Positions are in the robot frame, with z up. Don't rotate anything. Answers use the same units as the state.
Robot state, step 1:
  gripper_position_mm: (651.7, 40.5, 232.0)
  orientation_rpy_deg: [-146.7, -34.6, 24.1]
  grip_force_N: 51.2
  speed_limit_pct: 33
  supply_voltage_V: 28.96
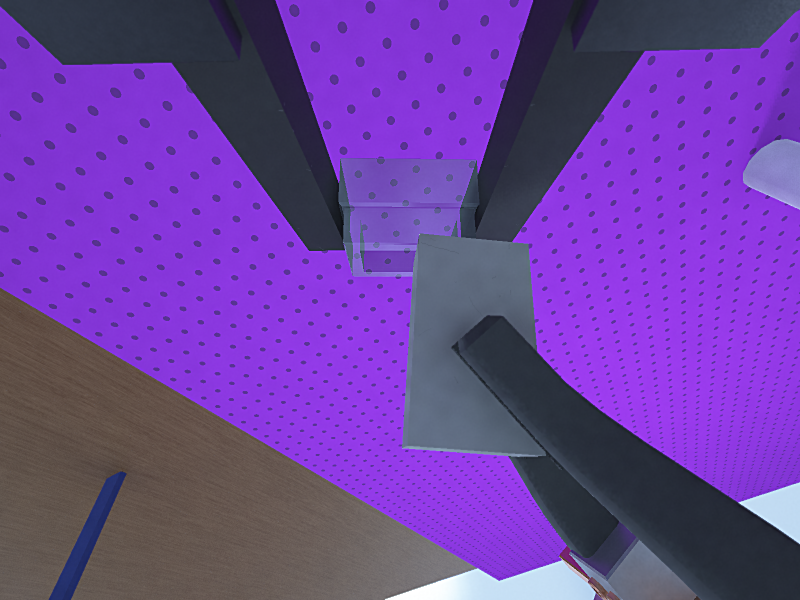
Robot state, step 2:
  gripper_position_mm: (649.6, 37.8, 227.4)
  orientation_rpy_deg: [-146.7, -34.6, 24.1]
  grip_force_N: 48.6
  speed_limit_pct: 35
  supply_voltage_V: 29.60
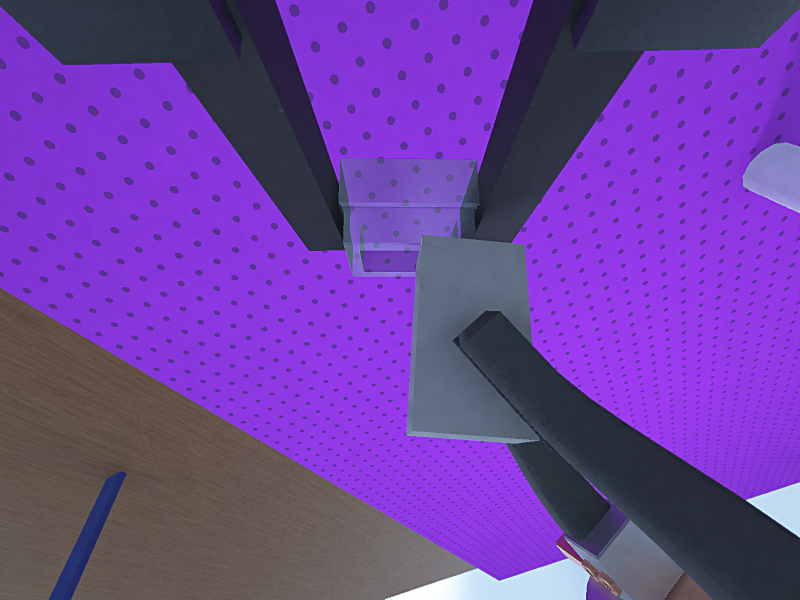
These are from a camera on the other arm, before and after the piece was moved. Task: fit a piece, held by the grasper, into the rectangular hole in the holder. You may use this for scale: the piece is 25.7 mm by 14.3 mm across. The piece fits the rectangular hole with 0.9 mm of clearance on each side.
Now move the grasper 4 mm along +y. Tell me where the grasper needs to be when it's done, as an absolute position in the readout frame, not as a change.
(649.6, 41.8, 227.4)
